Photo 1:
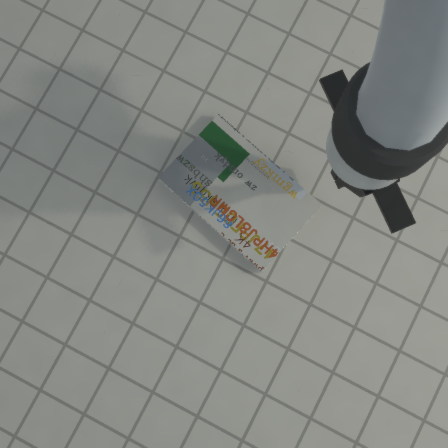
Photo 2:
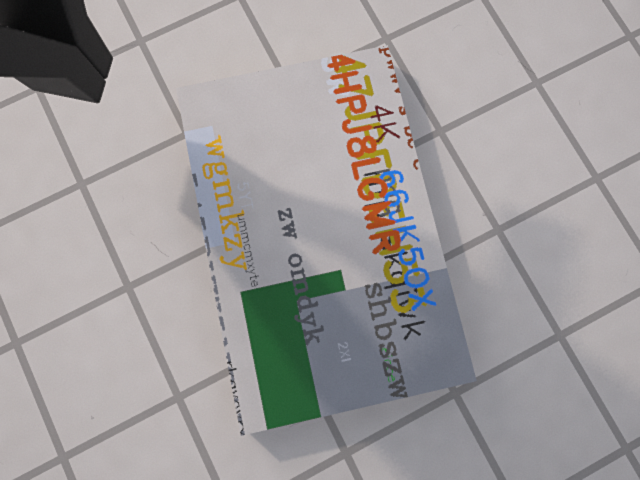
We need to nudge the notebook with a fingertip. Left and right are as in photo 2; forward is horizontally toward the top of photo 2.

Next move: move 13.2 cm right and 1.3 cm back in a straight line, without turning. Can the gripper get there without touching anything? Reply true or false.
true
